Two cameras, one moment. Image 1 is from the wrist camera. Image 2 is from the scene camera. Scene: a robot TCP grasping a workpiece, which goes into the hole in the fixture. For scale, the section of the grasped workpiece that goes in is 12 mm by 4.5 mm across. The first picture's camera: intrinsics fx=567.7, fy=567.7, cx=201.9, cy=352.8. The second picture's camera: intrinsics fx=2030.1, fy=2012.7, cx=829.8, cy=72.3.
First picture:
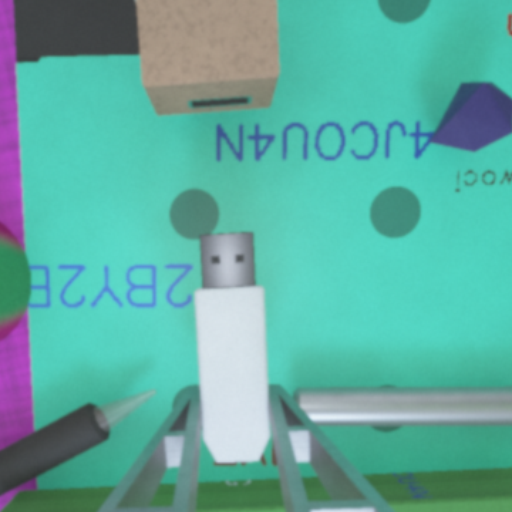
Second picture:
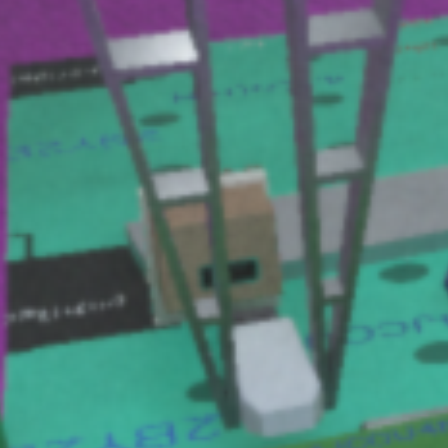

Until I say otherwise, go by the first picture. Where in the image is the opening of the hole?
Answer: (219, 102)

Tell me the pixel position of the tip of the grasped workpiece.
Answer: (226, 233)

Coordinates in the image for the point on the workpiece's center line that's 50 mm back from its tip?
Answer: (237, 448)

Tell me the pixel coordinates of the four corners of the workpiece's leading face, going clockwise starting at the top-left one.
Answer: (199, 234), (253, 231), (252, 232), (200, 235)

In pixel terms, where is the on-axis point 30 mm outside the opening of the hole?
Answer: (226, 242)

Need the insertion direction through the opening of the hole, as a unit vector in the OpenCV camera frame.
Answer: [-0.06, -0.99, -0.14]

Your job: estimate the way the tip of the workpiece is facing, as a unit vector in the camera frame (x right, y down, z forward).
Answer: [-0.06, -0.99, -0.15]

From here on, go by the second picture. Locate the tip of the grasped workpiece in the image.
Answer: (247, 318)

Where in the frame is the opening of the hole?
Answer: (229, 273)

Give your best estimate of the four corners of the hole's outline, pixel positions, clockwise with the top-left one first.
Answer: (201, 268), (255, 259), (257, 278), (203, 287)

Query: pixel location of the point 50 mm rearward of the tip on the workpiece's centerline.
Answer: (286, 415)

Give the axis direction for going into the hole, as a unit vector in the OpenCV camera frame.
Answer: [-0.40, -0.27, 0.87]

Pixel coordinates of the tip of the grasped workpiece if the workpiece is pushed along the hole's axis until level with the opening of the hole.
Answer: (229, 273)

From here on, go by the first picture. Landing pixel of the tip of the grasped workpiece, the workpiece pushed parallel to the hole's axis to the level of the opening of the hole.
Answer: (219, 102)

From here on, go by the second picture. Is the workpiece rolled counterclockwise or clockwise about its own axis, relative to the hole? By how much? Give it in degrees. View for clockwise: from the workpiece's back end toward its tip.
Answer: 0°

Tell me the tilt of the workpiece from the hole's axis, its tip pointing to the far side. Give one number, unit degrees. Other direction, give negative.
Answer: 0
